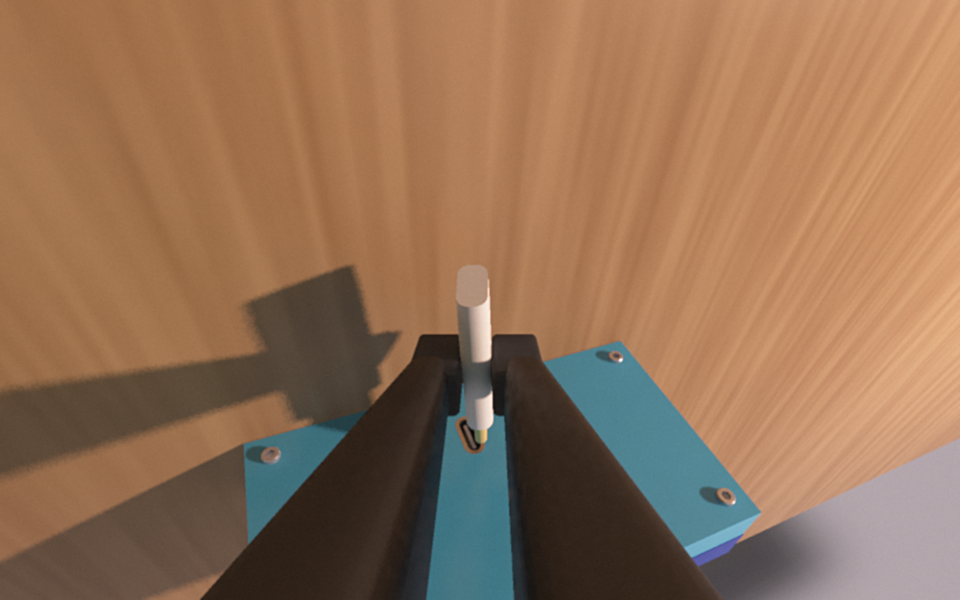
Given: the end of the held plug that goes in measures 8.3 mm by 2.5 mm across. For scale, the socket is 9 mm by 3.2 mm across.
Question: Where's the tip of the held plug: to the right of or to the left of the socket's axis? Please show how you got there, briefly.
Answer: Tip at (481, 427), socket at (469, 434)
Gap along the axis ≈ 7.5 mm
Pushed straight in, it lands at (479, 446)
Its miss has a component of 10.5 px right
Scale that way ≈ 4.24 px/mm
Offset = 10.5 / 4.24 = 2.5 mm
So: Right

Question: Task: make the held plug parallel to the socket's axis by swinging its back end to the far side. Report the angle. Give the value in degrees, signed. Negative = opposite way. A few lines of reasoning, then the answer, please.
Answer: Tip at (481, 427)
30 mm back along its center line: (475, 333)
If it were straight, that would be at (489, 331)
The difference has a component of 2.5 px to the near side
At about 3.83 px/mm, that's 2.5 / 3.83 = 0.7 mm
Its back end leans asin(0.7 / 30) = 1° that way, so its tip points to the far side
So: 1

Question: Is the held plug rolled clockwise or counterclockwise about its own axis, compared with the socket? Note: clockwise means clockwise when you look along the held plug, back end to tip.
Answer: Clockwise

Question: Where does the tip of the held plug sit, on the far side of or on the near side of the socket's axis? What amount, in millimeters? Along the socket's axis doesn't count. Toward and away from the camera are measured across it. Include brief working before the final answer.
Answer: Tip at (481, 427), socket at (469, 434)
Gap along the axis ≈ 7.5 mm
Pushed straight in, it lands at (479, 446)
Its miss has a component of 10.9 px to the near side
Scale that way ≈ 3.68 px/mm
Offset = 10.9 / 3.68 = 3.0 mm
So: 3.0 mm to the near side

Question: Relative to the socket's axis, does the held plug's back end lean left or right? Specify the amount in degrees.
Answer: 5° left

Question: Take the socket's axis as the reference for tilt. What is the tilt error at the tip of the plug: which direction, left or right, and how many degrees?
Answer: Right, 5°
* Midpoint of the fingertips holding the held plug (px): (477, 352)
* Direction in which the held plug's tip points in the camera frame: [0.03, 0.74, 0.67]
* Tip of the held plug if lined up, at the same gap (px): (471, 415)
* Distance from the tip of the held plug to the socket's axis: 3.9 mm
